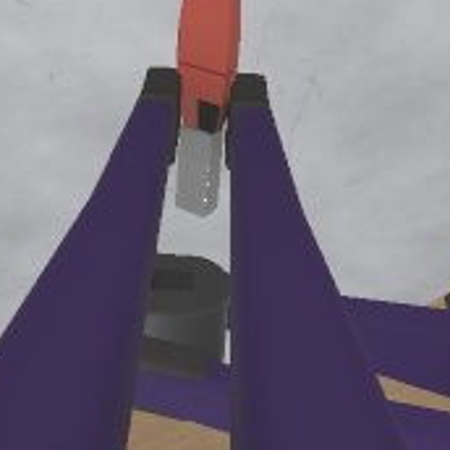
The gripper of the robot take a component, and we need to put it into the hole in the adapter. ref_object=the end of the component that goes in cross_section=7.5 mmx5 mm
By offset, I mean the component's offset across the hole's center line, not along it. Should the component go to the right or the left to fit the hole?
It should go to the left.
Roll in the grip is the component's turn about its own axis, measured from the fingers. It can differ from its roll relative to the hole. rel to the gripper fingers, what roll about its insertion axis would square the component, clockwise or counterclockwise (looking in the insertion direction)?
counterclockwise
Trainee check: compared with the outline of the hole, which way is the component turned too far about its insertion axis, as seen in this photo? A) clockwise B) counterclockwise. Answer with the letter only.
A
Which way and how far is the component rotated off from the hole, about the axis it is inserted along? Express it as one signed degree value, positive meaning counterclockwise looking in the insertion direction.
-31°
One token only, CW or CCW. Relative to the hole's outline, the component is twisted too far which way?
CW
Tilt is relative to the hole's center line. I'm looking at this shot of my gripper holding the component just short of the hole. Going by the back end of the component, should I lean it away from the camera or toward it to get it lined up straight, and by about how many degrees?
Toward the camera, 4°
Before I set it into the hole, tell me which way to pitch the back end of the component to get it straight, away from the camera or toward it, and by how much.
Toward the camera by 4°
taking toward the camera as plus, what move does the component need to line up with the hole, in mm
+9.1 mm
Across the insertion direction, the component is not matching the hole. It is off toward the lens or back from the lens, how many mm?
Back from the lens, 9.1 mm.
